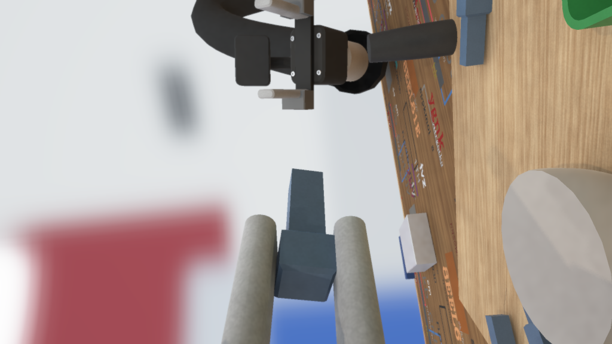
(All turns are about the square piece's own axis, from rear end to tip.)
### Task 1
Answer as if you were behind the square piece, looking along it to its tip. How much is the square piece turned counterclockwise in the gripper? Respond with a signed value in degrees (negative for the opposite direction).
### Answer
-8
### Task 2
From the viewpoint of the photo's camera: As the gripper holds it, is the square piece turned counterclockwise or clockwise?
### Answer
clockwise
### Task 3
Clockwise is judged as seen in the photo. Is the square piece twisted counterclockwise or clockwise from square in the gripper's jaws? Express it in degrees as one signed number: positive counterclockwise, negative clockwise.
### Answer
-8
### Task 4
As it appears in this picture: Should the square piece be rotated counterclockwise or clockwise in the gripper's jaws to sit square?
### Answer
counterclockwise
